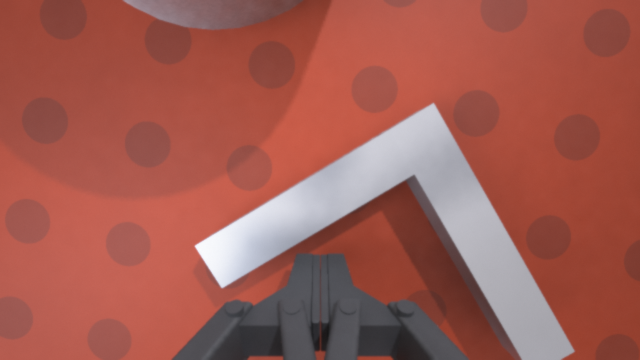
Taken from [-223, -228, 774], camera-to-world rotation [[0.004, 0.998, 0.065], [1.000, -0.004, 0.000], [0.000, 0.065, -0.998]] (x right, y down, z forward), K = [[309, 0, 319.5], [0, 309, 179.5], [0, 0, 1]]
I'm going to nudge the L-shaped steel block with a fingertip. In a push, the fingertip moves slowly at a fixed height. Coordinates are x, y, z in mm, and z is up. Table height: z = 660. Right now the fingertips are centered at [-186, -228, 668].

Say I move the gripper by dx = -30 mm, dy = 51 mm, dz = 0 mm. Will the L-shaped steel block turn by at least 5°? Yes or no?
No
